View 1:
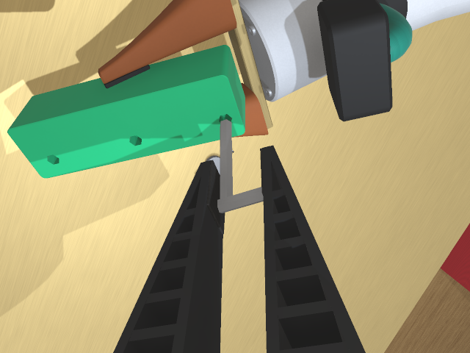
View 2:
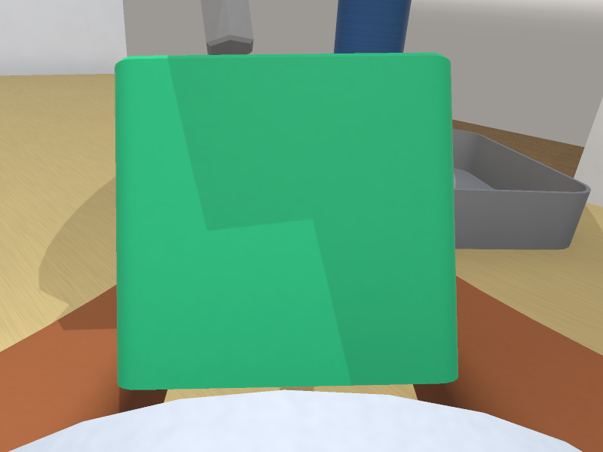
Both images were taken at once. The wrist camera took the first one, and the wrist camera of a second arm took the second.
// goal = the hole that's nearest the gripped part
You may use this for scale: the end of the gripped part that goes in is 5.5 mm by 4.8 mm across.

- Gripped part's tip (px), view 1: [225, 123]
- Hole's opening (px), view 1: [225, 119]
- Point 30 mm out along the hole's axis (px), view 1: [222, 162]
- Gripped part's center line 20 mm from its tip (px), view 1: [225, 155]
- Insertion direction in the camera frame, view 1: [0.02, -0.66, 0.76]
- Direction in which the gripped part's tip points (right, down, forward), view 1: [-0.02, -0.73, 0.68]
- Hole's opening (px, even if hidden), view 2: [231, 80]
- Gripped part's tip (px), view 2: [230, 50]
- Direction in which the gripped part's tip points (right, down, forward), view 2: [0.13, 0.99, -0.01]
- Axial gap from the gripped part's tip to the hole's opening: 3.1 mm
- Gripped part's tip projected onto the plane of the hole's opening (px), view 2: [230, 79]
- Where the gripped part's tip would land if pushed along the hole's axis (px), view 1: [226, 119]

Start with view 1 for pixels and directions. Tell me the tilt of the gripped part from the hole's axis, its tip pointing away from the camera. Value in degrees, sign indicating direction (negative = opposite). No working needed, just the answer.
-6

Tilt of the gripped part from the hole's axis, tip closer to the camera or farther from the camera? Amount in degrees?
6 degrees closer

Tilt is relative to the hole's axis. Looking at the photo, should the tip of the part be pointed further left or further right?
It should be pointed further right.

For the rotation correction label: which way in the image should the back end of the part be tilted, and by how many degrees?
Left, 3°

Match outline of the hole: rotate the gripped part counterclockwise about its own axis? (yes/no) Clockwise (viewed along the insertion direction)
No
